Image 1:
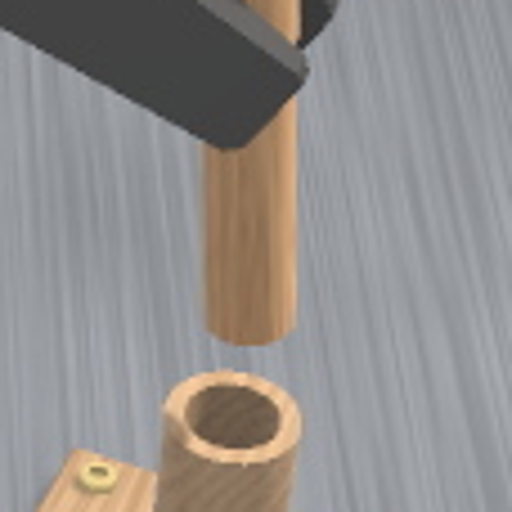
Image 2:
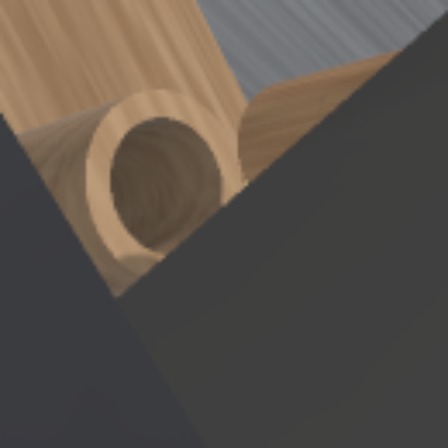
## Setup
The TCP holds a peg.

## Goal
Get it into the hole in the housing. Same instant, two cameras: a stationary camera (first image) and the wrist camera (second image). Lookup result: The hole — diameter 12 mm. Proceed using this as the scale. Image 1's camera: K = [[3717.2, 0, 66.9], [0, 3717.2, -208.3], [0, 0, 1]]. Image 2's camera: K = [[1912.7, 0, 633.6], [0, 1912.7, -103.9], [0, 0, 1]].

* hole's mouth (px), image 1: (232, 416)
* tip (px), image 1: (249, 317)
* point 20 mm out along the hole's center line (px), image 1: (248, 289)
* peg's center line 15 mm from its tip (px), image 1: (249, 216)
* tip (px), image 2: (293, 148)
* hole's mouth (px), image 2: (168, 185)
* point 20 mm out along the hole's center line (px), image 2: (324, 140)
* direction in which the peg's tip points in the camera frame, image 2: [-0.72, 0.23, 0.66]
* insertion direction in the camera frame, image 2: [-0.77, 0.27, 0.58]
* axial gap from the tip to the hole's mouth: 15.8 mm
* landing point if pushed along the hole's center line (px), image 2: (171, 183)
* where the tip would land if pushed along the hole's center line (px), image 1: (236, 418)

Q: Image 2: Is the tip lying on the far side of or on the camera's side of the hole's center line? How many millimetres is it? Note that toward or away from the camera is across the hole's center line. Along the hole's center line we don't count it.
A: 0.5 mm to the far side
